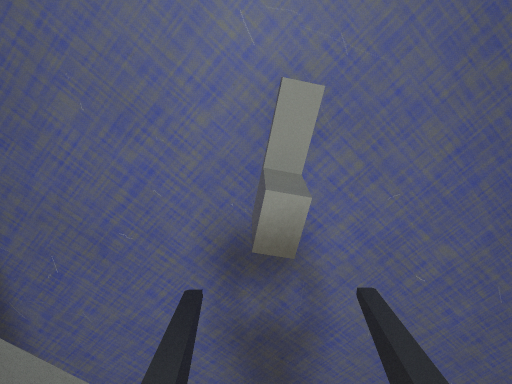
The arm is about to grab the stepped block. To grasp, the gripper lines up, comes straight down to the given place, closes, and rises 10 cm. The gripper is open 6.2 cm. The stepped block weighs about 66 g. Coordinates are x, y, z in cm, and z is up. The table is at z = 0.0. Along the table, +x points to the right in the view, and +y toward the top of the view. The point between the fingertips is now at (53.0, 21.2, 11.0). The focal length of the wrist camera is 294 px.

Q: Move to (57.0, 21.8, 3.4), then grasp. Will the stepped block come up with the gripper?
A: No
